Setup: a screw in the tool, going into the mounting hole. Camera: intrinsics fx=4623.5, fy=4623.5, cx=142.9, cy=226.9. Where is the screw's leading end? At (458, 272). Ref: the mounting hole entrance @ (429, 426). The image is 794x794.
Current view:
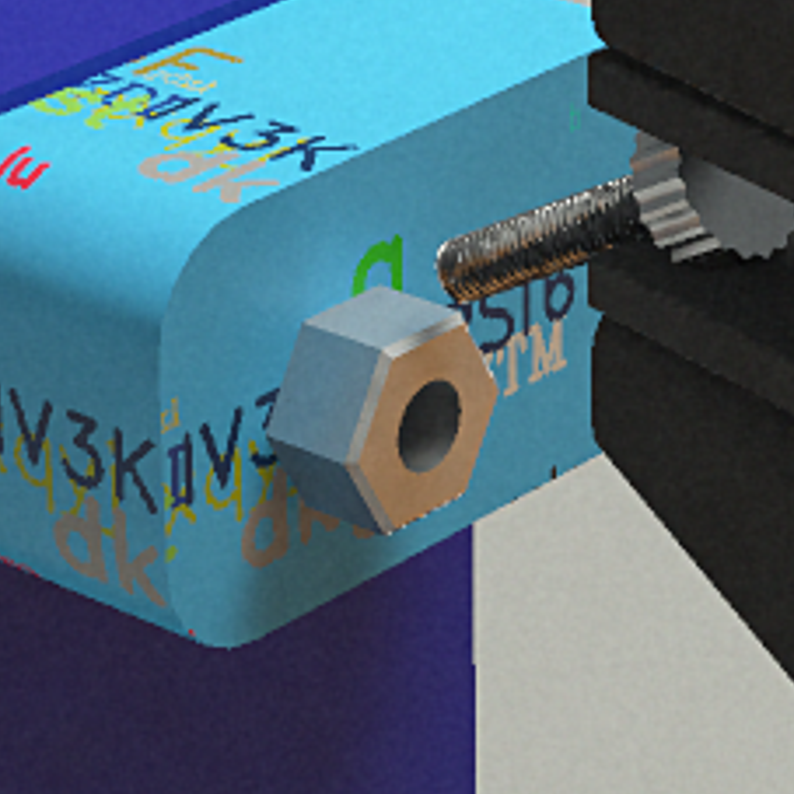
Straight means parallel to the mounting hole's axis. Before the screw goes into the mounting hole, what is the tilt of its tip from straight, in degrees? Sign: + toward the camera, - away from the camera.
-16°
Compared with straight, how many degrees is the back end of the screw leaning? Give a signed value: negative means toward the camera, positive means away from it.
-16°
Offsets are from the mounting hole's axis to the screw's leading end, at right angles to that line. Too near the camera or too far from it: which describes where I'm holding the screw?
Too near the camera.
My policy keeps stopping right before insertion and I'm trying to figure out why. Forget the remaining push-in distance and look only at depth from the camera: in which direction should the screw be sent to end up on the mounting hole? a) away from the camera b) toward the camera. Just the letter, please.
a
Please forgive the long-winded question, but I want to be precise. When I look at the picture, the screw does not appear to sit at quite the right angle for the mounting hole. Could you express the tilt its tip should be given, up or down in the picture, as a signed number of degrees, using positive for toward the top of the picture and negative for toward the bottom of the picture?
+25°
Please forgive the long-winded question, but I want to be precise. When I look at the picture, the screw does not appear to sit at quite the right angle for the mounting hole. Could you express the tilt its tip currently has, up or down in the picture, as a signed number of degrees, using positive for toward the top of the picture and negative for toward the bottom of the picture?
-25°
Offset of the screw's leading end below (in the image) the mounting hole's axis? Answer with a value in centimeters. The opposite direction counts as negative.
-0.68
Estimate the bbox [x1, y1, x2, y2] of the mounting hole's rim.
[397, 379, 460, 473]
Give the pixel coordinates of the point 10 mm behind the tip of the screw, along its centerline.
(618, 215)
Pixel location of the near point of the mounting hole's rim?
(401, 417)
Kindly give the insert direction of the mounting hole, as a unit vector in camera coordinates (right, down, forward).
[-0.72, -0.24, 0.65]
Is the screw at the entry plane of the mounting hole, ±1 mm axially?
yes
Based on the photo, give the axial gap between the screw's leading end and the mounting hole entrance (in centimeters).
0.08
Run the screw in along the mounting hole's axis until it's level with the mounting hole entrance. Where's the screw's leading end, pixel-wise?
(444, 267)
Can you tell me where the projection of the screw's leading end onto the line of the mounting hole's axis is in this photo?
(443, 431)
